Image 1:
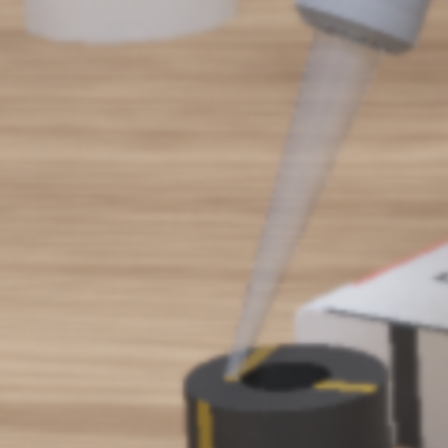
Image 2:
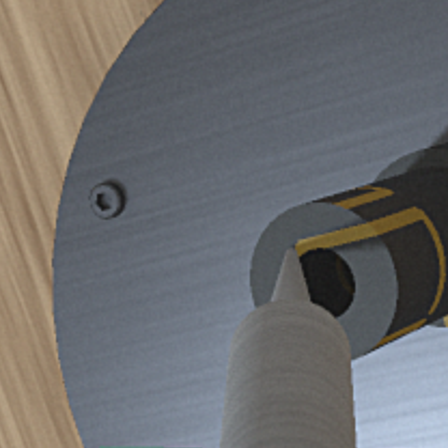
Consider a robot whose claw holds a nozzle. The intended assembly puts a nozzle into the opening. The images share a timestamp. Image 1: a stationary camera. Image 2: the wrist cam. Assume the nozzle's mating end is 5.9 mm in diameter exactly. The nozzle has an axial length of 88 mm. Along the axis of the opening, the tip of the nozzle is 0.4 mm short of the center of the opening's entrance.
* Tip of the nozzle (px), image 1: [231, 377]
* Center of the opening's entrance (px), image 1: [285, 376]
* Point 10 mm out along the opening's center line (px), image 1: [279, 257]
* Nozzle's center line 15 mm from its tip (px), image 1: [293, 200]
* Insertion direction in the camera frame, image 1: [0.05, 0.99, 0.14]
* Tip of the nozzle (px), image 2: [291, 253]
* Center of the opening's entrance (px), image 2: [322, 284]
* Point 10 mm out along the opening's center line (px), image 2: [276, 302]
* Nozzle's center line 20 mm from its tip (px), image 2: [290, 318]
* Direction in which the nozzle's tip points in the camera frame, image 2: [0.01, -0.36, 0.93]
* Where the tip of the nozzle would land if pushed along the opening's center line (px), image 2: [293, 253]
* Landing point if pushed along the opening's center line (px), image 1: [231, 382]
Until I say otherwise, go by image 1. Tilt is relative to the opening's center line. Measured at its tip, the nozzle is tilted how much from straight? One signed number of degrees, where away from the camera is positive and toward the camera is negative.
-17°
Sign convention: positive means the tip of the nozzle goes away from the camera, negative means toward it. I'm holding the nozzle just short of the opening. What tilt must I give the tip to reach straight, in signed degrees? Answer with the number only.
17
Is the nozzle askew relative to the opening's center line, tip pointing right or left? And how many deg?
23° left
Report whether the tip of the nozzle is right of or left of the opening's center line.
Left
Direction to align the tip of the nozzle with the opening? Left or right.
Right
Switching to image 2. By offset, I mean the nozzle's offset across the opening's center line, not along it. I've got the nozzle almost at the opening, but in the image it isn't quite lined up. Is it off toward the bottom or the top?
top
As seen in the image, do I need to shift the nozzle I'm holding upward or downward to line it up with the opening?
downward
